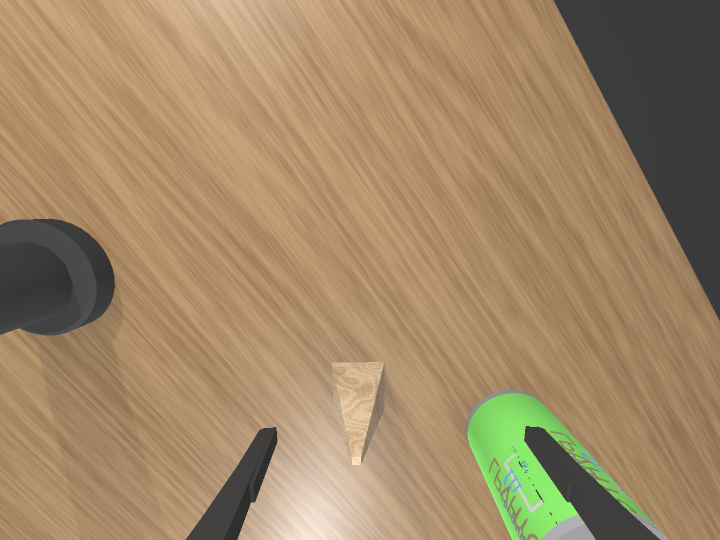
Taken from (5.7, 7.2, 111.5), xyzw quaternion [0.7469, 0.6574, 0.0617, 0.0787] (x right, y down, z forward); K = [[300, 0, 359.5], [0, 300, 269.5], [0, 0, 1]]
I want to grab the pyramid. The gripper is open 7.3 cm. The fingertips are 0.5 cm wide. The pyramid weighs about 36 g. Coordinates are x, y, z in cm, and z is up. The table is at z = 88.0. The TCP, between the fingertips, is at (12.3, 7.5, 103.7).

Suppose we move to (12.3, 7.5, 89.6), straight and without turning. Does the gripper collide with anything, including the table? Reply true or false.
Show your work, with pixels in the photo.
Path of the gripper's tip: (400, 433) to (377, 296)
Height above the table: 15.7 cm to 1.6 cm
Nothing is in the way.
Answer: false
